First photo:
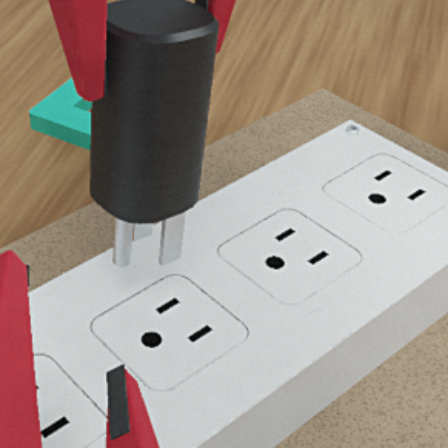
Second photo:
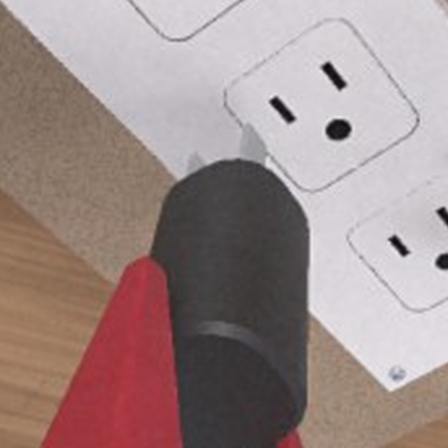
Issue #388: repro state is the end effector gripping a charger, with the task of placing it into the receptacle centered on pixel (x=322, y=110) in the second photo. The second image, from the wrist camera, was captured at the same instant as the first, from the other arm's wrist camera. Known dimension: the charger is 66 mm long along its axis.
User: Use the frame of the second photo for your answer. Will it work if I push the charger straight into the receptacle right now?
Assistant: No. Tilt the charger's tail end 5° to the right and 4° away from the viewer, pivoting on its tip. Twist it 4° anticlockwise, as seen from its tail end. Move the charger 17 mm to the right and 5 mm toward the viewer. Then push it straight in.
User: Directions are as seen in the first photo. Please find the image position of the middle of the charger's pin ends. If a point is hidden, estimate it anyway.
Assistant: (139, 255)
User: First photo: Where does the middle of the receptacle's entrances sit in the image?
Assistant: (168, 328)
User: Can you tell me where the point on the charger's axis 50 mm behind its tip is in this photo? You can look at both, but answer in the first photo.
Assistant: (151, 81)
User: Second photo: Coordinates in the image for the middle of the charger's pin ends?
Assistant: (243, 169)
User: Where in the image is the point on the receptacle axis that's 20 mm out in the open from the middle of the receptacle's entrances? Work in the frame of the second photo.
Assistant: (332, 163)
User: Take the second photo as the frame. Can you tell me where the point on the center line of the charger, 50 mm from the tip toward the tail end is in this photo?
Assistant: (221, 329)
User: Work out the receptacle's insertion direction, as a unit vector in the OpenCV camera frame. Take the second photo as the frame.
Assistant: [-0.06, -0.61, 0.79]
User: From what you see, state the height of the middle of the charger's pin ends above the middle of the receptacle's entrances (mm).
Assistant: 11 mm
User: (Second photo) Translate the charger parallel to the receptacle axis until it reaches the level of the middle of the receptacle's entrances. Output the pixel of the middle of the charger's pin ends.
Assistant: (241, 141)
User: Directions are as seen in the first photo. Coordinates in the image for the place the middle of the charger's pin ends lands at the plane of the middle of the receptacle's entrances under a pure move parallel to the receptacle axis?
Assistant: (139, 283)
